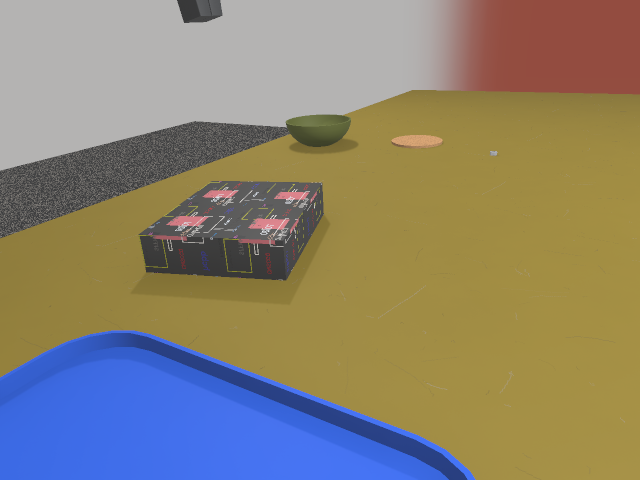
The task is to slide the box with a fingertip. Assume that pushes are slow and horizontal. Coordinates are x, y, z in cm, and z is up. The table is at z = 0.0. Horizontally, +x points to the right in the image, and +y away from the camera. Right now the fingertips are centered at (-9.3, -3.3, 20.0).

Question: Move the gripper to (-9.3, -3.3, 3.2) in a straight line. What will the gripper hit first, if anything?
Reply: The box
